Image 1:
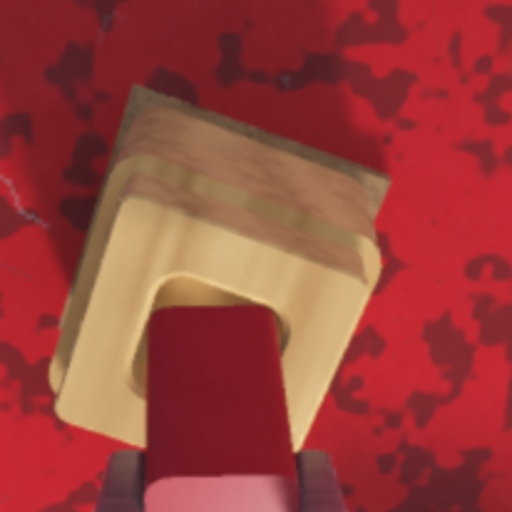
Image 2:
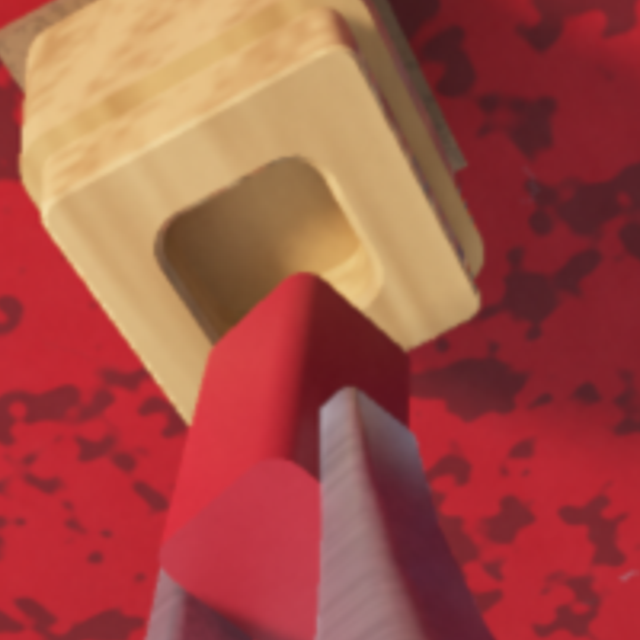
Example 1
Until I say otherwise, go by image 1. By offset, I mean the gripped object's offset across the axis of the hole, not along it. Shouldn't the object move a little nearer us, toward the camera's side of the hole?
No
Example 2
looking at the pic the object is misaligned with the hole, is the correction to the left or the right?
to the left
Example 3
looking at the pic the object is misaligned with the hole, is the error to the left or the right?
to the right
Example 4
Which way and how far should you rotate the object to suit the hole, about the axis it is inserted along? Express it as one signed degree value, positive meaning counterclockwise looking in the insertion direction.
-19.7°
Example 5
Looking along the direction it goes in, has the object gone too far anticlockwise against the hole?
Yes
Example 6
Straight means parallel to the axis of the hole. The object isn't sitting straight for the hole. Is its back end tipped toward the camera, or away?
Away
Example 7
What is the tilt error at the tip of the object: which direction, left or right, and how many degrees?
Left, 5.9°
